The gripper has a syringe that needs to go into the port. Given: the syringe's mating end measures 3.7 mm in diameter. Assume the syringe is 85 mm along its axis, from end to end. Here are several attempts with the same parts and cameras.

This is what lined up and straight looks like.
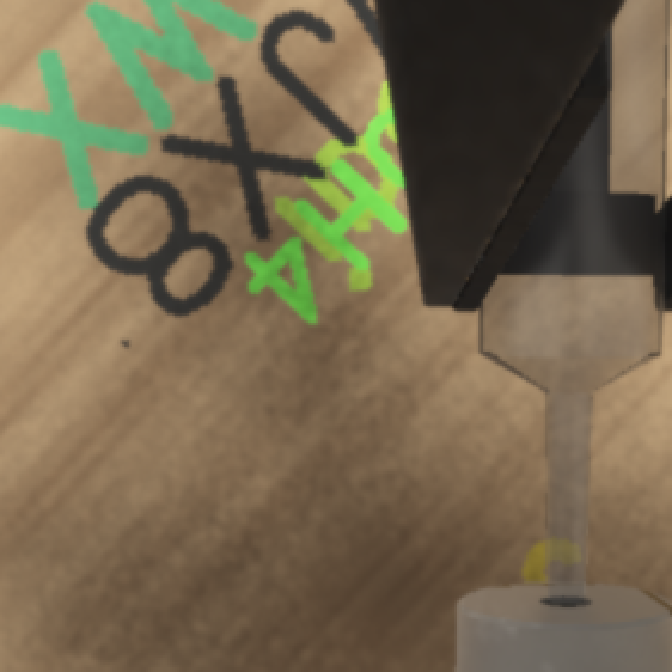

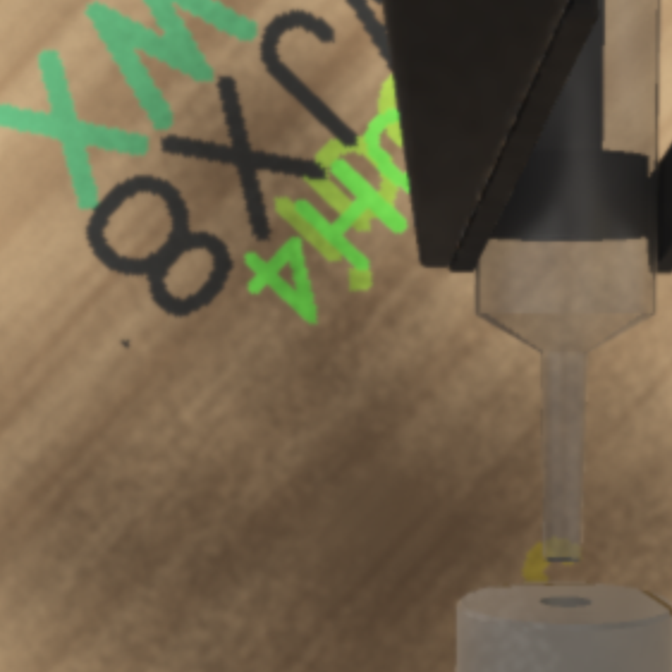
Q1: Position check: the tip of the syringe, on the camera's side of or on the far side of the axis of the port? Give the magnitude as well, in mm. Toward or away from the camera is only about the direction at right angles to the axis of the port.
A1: Far side, 1.2 mm
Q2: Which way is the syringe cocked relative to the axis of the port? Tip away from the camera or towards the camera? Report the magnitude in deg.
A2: Towards, 2 degrees
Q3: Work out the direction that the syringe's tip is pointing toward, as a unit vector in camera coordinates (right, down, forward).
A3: [0.00, 0.99, 0.10]

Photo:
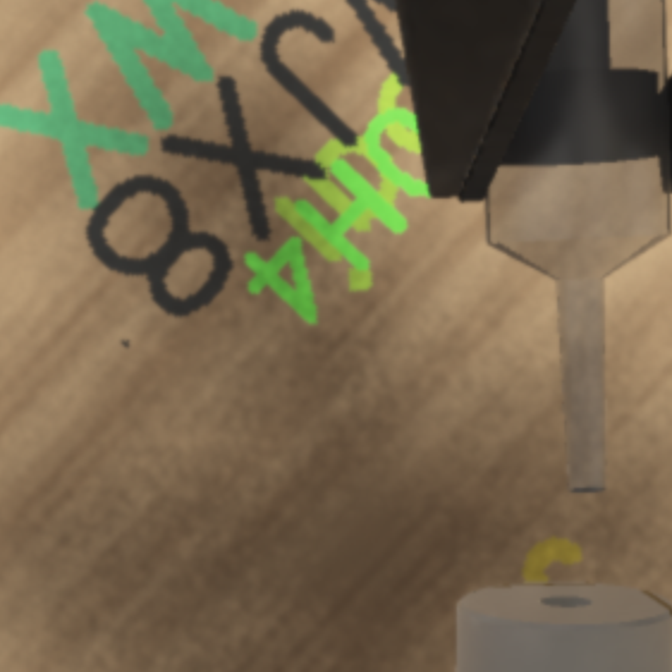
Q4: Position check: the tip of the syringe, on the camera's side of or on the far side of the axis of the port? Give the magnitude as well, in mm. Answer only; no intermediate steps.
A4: Far side, 0.4 mm
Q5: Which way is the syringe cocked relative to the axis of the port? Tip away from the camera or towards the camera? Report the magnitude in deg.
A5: Away, 1 degree
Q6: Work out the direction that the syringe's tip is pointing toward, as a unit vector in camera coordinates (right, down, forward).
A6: [0.05, 0.99, 0.15]

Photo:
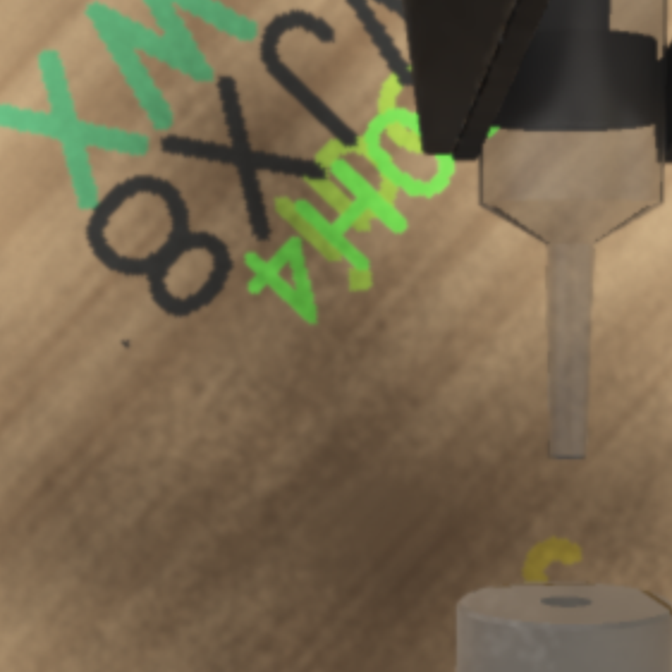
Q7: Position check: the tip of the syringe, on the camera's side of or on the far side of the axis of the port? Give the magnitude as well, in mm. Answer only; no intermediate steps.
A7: Camera's side, 0.1 mm
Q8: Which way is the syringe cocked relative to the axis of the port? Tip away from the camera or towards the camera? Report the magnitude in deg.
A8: 0 degrees
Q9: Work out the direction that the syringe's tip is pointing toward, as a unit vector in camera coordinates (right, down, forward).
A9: [0.00, 0.99, 0.14]

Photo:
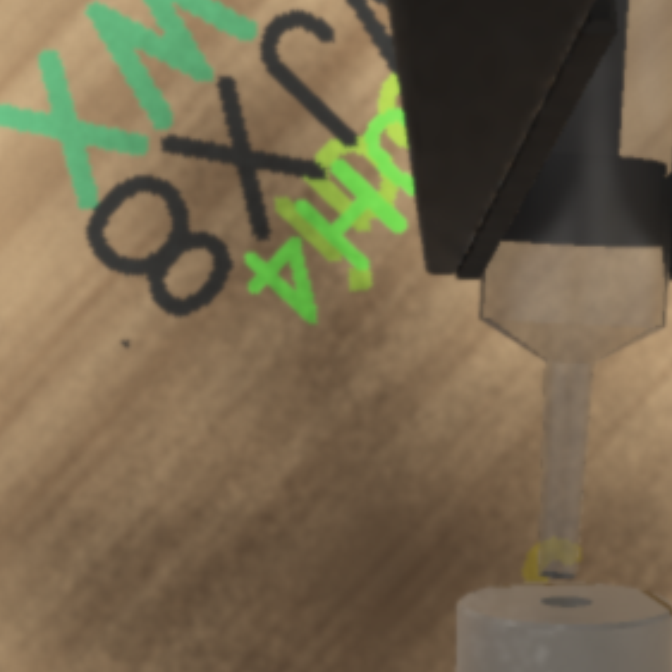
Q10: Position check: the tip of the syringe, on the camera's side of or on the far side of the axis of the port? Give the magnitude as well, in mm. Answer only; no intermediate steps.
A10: Camera's side, 2.6 mm
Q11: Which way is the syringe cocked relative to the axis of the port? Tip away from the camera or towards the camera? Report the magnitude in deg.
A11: Towards, 1 degree
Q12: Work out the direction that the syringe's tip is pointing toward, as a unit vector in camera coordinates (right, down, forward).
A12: [-0.05, 0.99, 0.13]
